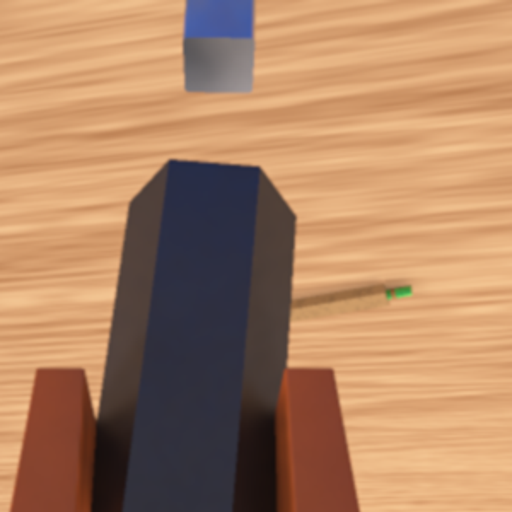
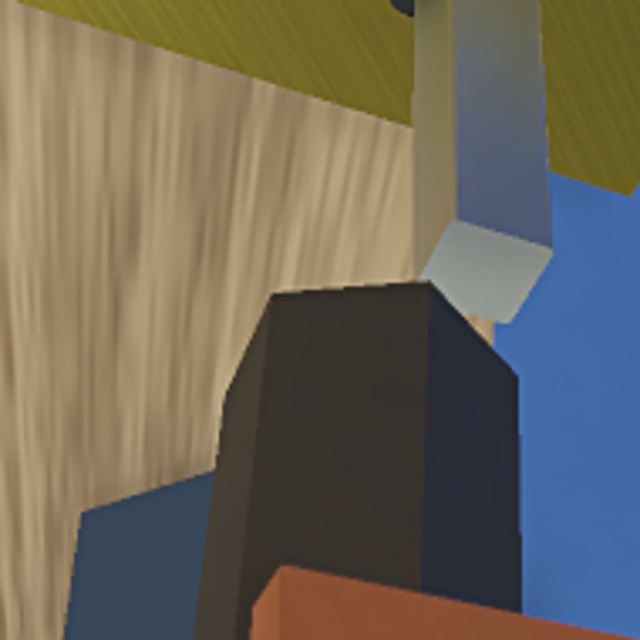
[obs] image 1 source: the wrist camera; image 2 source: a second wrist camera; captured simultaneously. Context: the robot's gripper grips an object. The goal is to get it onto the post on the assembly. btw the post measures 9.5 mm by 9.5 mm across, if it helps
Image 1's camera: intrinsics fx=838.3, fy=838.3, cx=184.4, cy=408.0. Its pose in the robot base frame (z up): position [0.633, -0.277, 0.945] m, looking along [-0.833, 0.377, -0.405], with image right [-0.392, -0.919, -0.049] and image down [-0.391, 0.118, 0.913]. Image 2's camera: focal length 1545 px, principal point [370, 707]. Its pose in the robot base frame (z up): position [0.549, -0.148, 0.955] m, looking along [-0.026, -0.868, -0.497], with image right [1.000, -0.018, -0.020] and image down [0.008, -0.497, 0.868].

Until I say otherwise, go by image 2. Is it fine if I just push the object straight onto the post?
No. Tilt the object's tail end 4° farther from the camera, pivoting on its leading end. Move the object 9.1 mm right and 3.9 mm farther from the camera. Then guide it straight on.
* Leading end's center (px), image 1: [212, 207]
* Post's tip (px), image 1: [218, 66]
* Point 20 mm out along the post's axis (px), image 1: [213, 185]
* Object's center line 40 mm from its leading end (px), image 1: [183, 484]
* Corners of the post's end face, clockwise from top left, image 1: [182, 37], [255, 38], [252, 93], [184, 92]
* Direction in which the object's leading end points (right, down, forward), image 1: [0.10, -0.93, 0.36]
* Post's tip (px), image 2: [481, 273]
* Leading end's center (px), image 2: [369, 383]
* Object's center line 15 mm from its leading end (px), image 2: [361, 531]
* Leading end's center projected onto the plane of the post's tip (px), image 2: [373, 239]
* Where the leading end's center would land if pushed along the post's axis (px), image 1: [216, 119]
